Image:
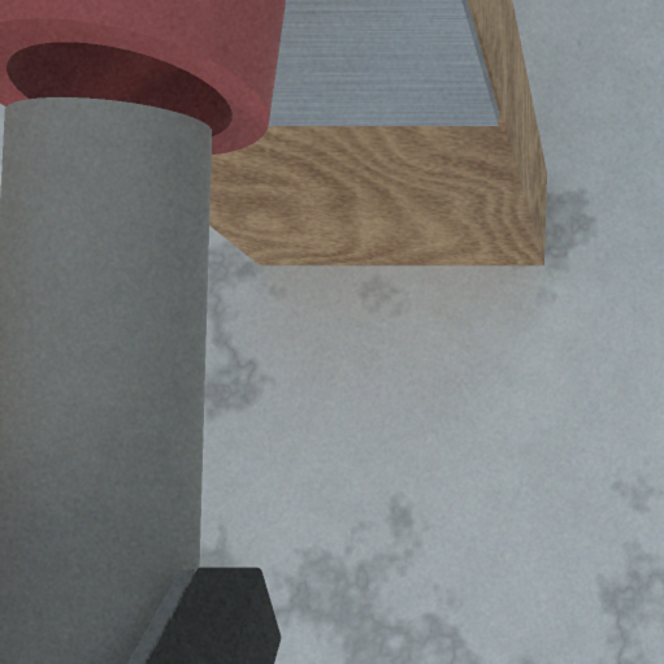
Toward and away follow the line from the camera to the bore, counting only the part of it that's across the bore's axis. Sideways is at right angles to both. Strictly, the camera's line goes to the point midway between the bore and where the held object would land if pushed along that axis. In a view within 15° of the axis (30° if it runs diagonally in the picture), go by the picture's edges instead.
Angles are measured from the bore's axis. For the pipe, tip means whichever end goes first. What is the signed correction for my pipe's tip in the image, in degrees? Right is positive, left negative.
8°
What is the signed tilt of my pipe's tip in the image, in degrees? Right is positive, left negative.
-8°
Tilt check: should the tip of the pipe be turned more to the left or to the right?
right
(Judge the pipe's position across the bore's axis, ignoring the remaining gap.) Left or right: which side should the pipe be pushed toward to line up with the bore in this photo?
right
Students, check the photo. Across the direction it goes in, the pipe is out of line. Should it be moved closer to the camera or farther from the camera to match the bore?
Farther
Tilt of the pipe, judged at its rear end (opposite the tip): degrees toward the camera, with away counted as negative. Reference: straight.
-10°
